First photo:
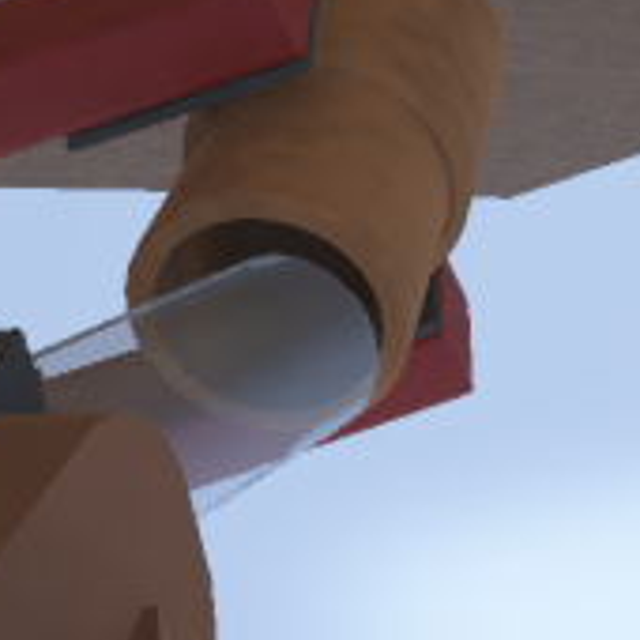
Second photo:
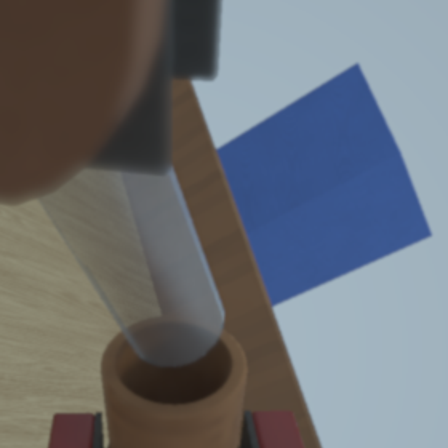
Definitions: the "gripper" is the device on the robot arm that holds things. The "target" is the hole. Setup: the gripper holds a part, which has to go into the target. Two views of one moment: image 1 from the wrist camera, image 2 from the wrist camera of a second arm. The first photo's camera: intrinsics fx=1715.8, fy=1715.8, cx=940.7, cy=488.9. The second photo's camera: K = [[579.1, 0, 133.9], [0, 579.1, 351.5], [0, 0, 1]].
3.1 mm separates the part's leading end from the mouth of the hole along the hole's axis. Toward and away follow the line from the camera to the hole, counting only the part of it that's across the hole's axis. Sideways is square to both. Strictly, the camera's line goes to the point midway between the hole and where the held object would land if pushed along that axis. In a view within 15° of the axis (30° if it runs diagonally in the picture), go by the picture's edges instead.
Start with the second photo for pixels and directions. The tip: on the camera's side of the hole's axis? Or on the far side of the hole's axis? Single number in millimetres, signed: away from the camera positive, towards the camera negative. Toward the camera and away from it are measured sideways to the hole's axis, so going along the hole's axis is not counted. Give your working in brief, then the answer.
The second photo: tip at (177, 328), hole at (173, 360)
The first photo: tip at (299, 341), hole at (269, 318)
Let g be the gap along the axis, d the offset away from the second photo's camera, and s the offset to the right in the second photo
s ≈ 0.5 mm
In the second photo it looks 3.9 mm out along the axis: 0.71 g + 0.7 d = 3.9
In the first photo it looks 0.6 mm out along the axis: 0.53 g - 0.56 d + 0.64 s = 0.6
Solving: g = 3.1 mm, d = 2.4 mm
Final answer: 2.4
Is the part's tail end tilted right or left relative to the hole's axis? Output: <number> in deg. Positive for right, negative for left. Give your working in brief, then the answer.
Tip at (177, 328)
20 mm back along its center line: (119, 210)
If it were straight, that would be at (180, 172)
The difference has a component of 58.9 px left
At about 10.61 px/mm, that's 58.9 / 10.61 = 5.6 mm
Its tail end leans asin(5.6 / 20) = 16° that way, so its tip points right
Final answer: -16
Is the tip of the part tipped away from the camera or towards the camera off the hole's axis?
Away
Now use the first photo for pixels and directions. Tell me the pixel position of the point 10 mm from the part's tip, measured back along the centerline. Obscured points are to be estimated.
(210, 389)
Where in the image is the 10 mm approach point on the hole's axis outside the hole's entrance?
(234, 400)
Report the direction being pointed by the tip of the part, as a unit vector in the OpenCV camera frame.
[0.18, -0.36, 0.92]
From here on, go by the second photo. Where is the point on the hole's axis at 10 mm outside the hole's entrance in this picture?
(173, 295)
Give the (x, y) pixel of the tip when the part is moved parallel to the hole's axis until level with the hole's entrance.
(177, 346)
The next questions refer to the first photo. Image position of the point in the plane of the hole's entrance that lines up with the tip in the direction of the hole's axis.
(308, 317)
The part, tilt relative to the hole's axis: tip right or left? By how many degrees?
Right, 21 deg
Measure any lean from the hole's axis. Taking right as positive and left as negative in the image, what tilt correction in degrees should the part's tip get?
-21°
